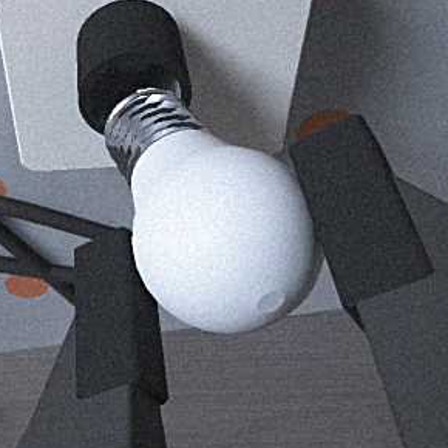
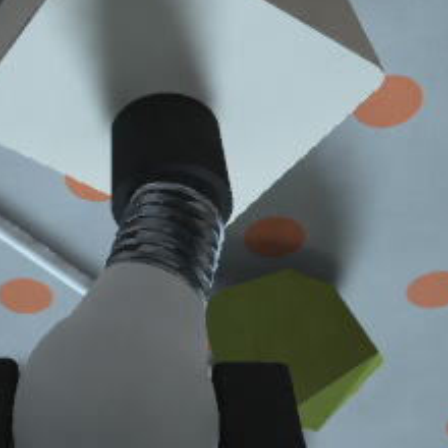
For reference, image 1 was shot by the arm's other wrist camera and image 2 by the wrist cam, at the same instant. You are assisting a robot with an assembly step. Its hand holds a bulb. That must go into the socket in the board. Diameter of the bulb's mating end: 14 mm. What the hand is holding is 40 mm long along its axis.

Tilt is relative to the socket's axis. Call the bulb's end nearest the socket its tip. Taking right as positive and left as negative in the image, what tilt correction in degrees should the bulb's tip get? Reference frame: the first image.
16°

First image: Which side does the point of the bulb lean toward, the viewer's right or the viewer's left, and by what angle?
The viewer's left, 16°

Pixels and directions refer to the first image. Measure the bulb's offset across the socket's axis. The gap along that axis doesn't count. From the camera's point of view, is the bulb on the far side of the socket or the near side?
The far side

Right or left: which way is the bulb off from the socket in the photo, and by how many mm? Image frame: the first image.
Right, 1 mm

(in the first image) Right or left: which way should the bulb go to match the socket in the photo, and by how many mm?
Left, 1 mm

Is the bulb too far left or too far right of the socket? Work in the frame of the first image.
right

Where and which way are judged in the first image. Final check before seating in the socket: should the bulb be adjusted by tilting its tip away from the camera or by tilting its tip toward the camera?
It should be adjusted by tilting its tip 9° toward the camera.

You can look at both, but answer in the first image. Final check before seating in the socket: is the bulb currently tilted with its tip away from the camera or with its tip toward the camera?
It is tilted with its tip 9° away from the camera.
